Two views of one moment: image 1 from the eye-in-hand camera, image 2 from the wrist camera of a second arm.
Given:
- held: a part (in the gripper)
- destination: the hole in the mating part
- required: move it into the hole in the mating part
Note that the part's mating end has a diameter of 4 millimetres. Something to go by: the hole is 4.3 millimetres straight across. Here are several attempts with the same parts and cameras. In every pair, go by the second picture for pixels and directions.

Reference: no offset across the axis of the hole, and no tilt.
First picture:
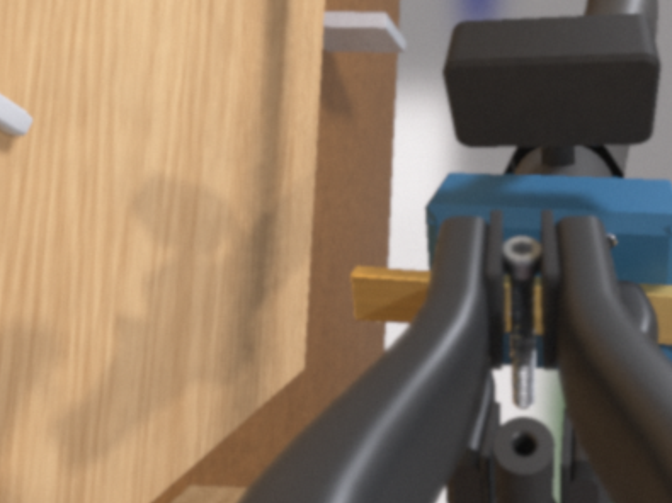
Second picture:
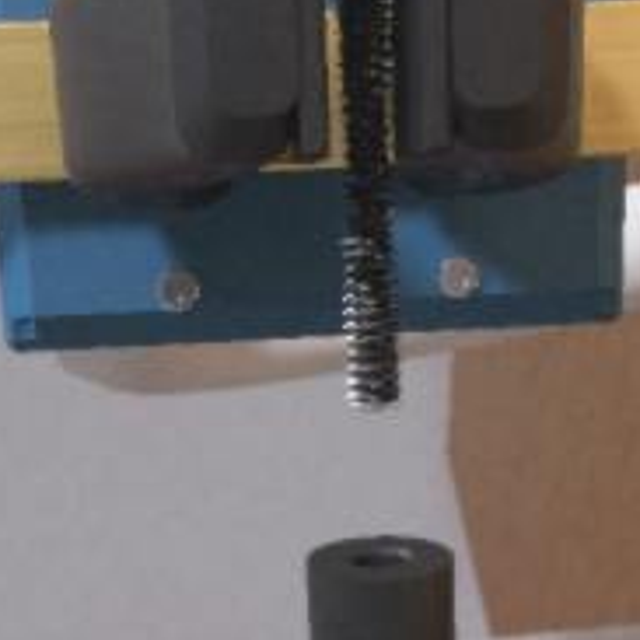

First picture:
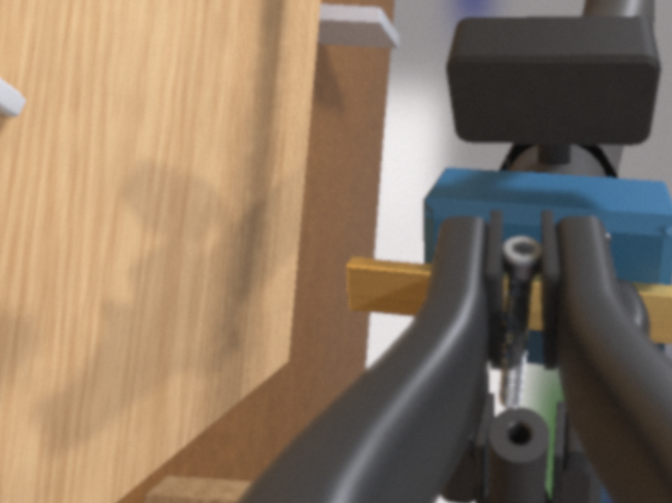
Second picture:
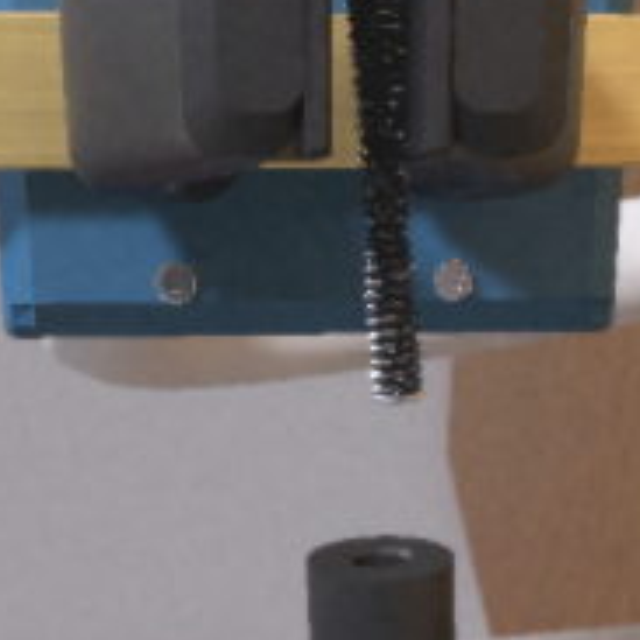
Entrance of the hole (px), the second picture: [379, 556]
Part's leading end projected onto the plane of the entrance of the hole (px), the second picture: [402, 547]

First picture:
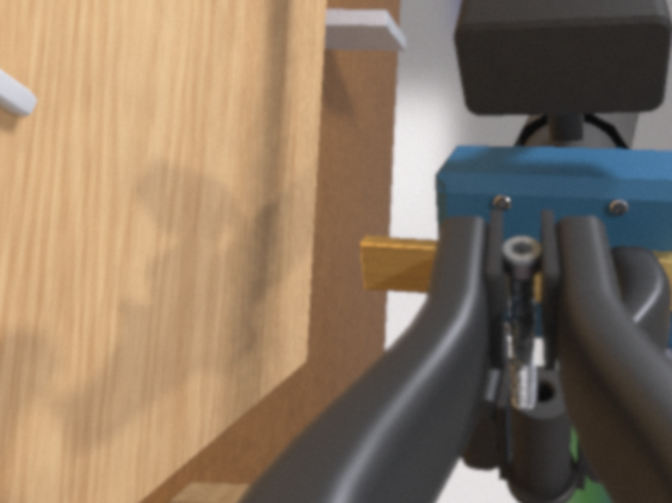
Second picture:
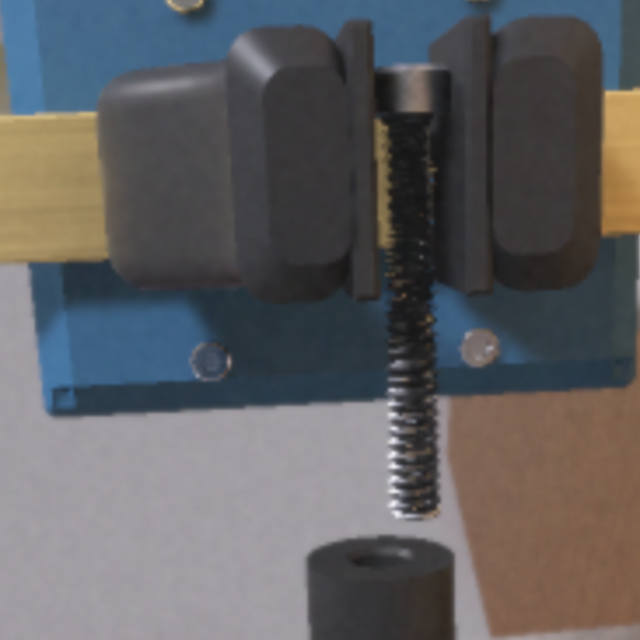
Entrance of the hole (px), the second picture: [379, 556]
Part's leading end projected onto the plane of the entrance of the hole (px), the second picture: [416, 540]
